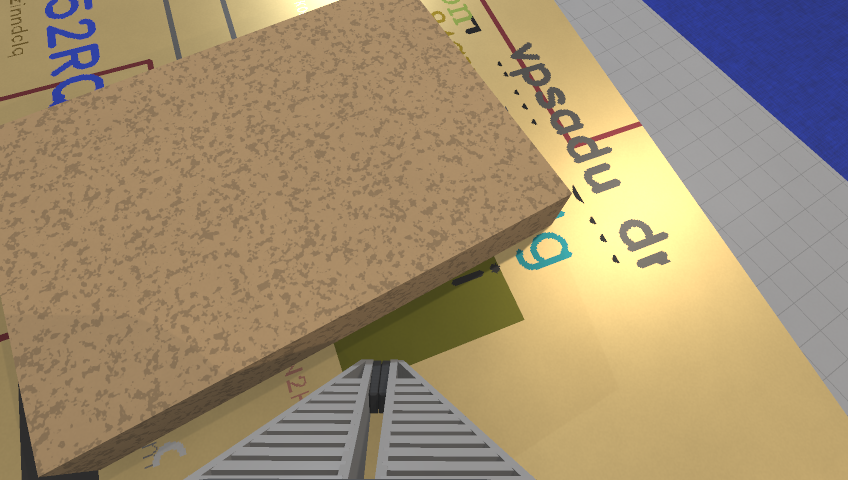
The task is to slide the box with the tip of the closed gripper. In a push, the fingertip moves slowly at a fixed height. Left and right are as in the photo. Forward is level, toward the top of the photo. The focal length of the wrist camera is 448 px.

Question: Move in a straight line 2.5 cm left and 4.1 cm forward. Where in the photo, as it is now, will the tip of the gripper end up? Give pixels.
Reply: [310, 239]

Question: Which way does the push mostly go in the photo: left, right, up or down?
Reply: up

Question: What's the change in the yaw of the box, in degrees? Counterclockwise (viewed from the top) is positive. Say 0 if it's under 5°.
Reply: 0
